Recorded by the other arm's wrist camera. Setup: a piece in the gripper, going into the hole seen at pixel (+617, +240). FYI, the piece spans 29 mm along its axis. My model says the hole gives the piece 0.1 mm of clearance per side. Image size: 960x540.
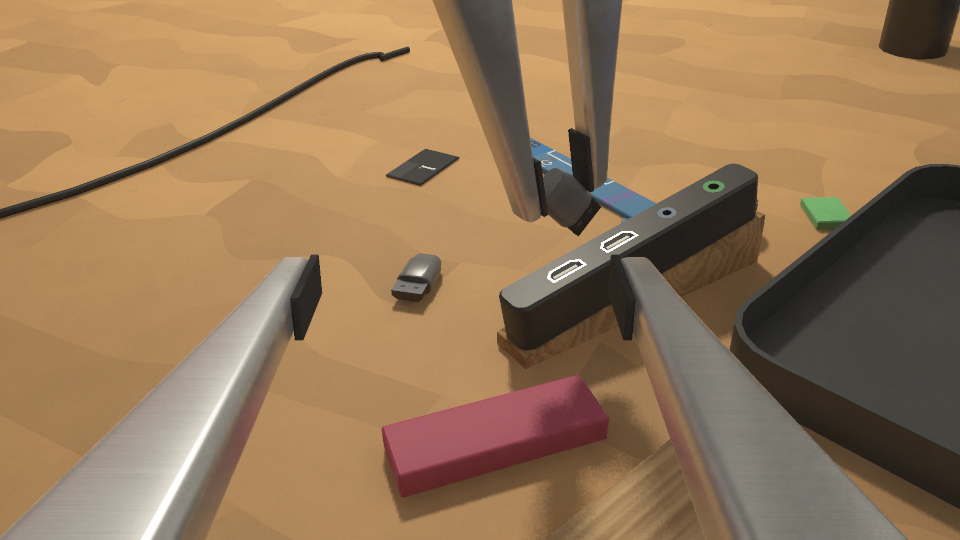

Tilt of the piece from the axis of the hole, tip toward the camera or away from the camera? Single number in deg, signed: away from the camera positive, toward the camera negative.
23
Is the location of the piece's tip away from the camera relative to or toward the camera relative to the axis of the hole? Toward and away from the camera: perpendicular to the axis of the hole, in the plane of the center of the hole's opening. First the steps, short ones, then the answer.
Tip at (586, 219), hole at (617, 240)
Gap along the axis ≈ 18.4 mm
Pushed straight in, it lands at (589, 257)
Its miss has a component of 15.0 px toward the camera
Scale that way ≈ 1.54 px/mm
Offset = 15.0 / 1.54 = 9.7 mm
Final answer: Toward
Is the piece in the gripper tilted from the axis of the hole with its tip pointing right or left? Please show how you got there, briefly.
Tip at (586, 219)
20 mm back along its center line: (560, 195)
If it were straight, that would be at (582, 175)
The difference has a component of 23.3 px left
At about 2.78 px/mm, that's 23.3 / 2.78 = 8.4 mm
Its rear end leans asin(8.4 / 20) = 25° that way, so its tip points right
Final answer: Right
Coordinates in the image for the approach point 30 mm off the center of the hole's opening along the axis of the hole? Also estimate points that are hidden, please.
(613, 177)
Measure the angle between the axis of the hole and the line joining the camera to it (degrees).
53°
